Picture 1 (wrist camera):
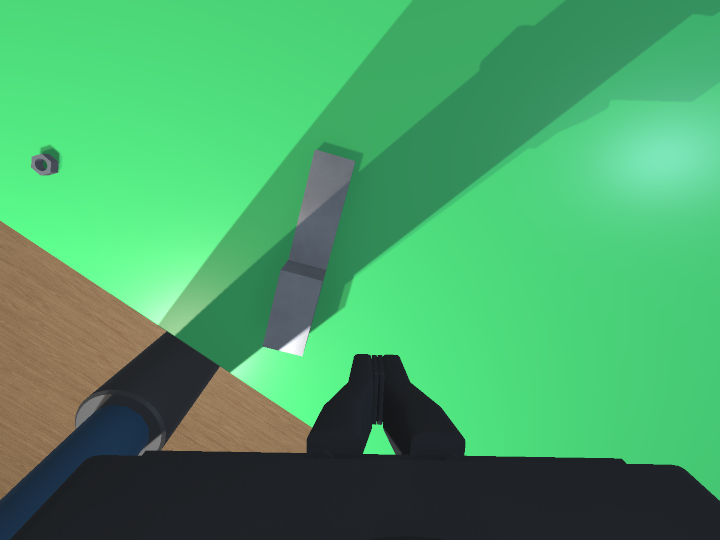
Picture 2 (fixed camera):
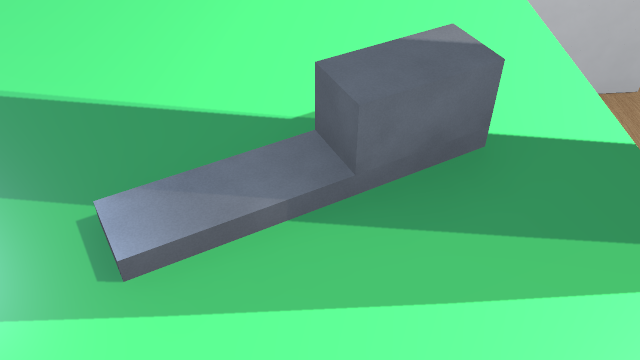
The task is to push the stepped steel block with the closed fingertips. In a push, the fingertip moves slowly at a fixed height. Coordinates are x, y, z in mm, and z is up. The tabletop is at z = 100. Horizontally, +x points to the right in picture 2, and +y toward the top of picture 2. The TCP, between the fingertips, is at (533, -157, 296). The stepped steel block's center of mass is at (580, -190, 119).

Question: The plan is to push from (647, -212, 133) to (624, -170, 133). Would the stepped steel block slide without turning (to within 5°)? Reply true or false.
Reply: false
